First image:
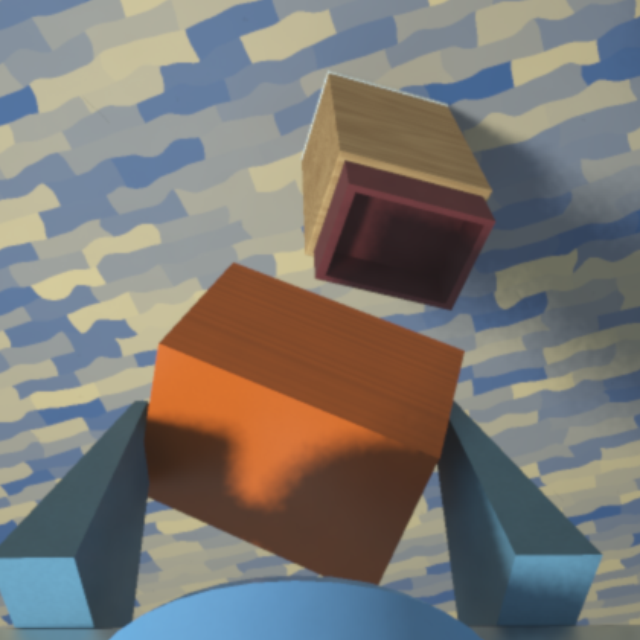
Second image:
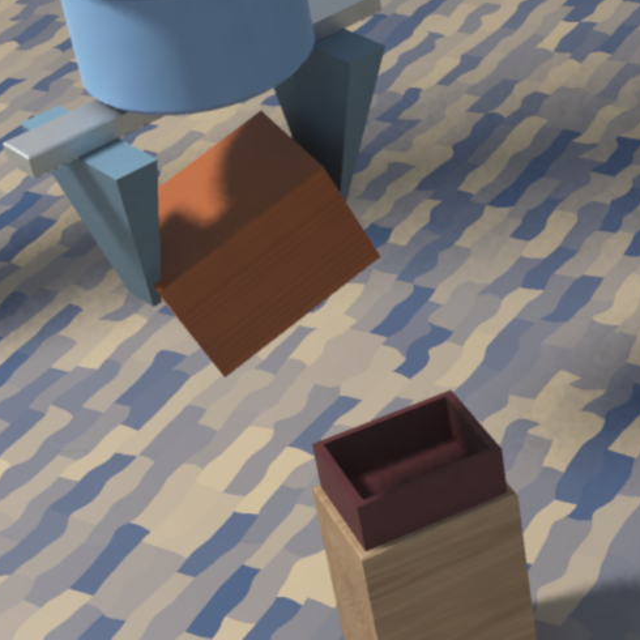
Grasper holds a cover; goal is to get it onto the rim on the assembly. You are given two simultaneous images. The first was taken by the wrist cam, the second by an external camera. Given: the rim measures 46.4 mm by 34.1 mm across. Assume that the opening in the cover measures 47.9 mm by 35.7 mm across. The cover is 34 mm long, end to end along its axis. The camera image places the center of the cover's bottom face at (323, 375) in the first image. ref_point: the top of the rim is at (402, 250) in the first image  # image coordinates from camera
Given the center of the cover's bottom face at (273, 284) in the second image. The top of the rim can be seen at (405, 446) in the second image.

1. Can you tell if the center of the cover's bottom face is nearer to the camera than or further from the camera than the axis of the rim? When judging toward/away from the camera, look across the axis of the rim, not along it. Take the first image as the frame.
Nearer
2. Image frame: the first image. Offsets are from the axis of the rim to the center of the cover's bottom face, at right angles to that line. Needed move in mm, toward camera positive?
-13.8 mm
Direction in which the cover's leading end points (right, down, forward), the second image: [0.40, 0.65, 0.65]
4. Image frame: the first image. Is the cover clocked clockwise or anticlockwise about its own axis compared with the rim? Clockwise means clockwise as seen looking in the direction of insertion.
Anticlockwise
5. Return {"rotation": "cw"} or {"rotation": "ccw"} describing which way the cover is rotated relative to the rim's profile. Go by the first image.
{"rotation": "ccw"}
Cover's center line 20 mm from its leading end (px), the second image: (237, 234)
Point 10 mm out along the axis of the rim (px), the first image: (407, 268)
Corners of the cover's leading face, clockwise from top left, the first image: (233, 261), (465, 349), (405, 480), (205, 396)
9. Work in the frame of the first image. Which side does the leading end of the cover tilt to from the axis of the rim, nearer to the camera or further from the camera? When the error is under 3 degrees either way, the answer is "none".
Further
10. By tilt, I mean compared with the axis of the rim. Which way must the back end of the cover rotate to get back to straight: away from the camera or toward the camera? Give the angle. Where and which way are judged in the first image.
Away from the camera, 9°
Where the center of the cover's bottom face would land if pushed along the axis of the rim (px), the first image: (314, 226)
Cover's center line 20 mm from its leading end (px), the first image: (294, 431)
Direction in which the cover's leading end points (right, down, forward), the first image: [0.32, -0.47, 0.82]
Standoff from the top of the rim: 68.8 mm
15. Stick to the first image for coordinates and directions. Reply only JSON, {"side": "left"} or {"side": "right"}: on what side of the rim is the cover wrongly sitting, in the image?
{"side": "left"}
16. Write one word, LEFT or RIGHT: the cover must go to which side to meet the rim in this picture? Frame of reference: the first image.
RIGHT
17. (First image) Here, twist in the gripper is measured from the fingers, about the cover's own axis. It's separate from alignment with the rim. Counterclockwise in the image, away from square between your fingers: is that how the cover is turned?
No
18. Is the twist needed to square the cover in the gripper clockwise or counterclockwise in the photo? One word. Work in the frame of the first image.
counterclockwise
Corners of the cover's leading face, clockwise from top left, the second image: (170, 310), (318, 197), (381, 257), (225, 378)
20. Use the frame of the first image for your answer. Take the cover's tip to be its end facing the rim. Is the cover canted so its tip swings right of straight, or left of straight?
Right
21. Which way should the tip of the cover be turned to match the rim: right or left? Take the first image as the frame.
Left
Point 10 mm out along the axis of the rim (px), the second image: (401, 419)
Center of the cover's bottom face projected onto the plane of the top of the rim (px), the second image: (315, 480)
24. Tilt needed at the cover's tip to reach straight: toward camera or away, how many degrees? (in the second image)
Toward, 6°
